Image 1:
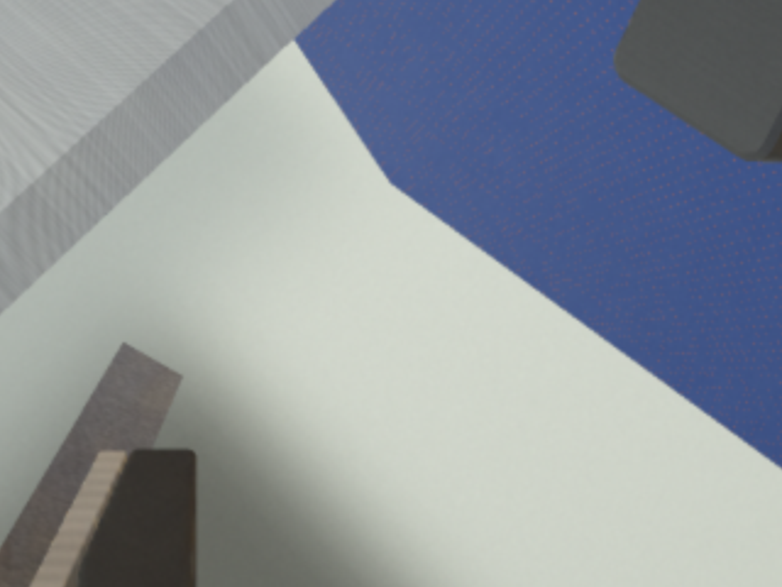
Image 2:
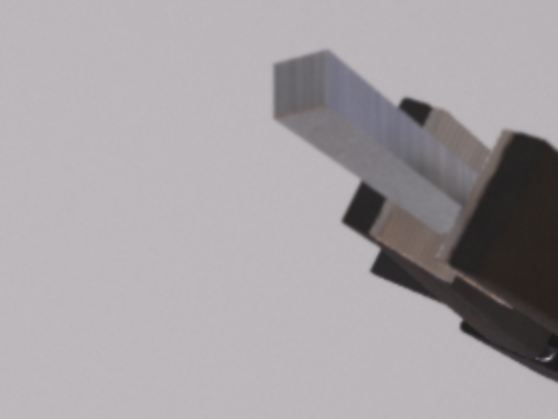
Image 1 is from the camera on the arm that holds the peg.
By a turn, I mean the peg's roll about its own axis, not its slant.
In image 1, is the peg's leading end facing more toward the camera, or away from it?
away
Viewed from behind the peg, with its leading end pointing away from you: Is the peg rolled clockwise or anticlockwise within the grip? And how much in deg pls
clockwise, 30 deg
